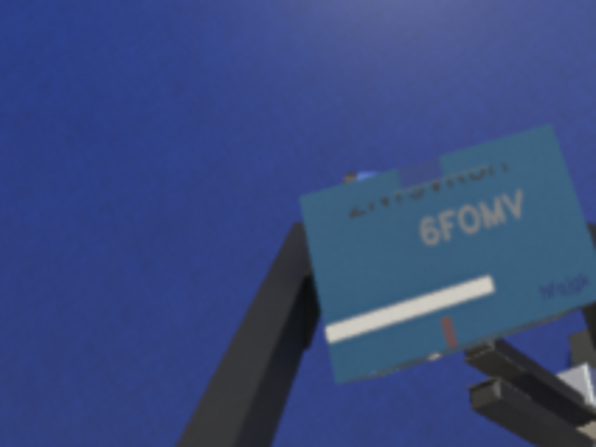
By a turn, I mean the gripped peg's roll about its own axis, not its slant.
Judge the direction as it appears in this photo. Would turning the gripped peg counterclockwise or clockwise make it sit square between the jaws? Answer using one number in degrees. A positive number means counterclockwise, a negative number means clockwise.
-16
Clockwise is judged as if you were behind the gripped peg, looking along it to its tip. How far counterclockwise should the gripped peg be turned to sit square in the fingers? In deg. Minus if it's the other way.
-16
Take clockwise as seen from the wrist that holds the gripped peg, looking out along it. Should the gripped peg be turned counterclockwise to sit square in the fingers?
No
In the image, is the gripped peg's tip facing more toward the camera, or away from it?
Away
